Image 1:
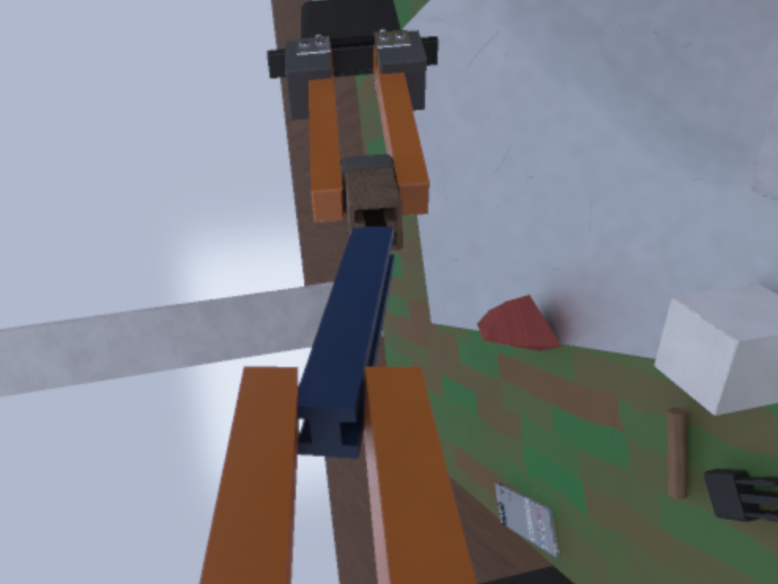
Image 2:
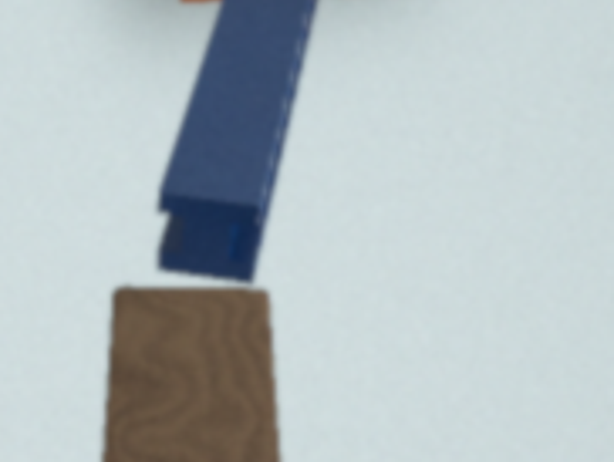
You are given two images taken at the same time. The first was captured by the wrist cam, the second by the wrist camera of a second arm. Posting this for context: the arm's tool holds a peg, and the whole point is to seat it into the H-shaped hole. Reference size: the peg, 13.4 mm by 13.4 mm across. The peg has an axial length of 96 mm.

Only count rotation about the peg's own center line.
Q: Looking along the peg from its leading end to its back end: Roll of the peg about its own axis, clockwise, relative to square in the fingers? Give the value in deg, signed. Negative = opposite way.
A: 5
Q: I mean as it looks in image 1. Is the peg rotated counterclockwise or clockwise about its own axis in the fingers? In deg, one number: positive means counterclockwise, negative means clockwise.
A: 5
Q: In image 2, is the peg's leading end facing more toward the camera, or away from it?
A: Toward
